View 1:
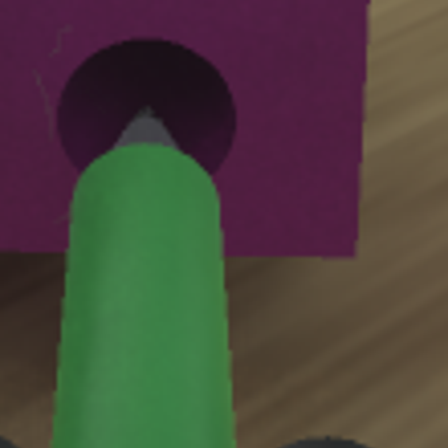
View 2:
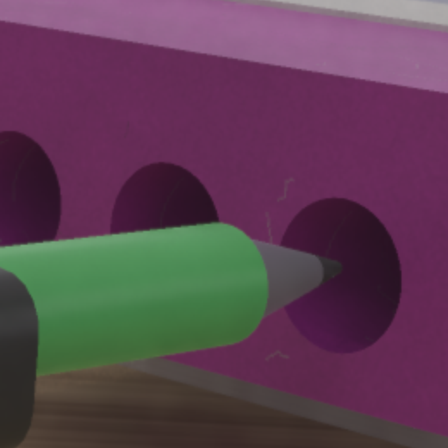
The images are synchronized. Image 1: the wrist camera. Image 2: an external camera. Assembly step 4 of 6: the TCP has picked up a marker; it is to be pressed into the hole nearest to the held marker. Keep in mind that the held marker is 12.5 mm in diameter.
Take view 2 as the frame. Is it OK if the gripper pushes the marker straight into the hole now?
Yes. It's lined up and straight, so guide it straight in.
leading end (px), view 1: (146, 112)
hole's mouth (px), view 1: (146, 121)
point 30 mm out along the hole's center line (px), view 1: (144, 281)
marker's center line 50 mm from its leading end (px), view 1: (143, 415)
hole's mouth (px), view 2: (337, 275)
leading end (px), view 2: (337, 267)
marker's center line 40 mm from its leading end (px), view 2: (83, 303)
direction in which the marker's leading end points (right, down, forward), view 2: [0.70, -0.06, 0.71]
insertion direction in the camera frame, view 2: [0.70, -0.06, 0.71]
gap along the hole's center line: 0 mm
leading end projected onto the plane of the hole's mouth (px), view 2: (338, 267)
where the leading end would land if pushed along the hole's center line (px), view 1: (146, 112)
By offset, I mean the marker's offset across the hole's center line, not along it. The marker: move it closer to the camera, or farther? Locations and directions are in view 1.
Farther
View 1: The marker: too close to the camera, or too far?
Too close
